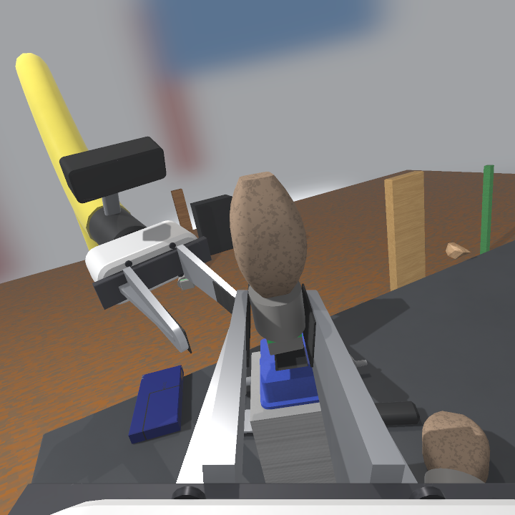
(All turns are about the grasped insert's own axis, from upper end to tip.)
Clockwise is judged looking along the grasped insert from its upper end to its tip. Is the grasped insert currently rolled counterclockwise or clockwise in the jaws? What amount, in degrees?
7 deg counterclockwise
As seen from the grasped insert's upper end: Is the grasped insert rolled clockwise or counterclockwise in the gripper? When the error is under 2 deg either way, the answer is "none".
Counterclockwise
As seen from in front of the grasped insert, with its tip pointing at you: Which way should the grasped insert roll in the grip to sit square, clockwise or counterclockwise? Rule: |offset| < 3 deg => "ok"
Counterclockwise
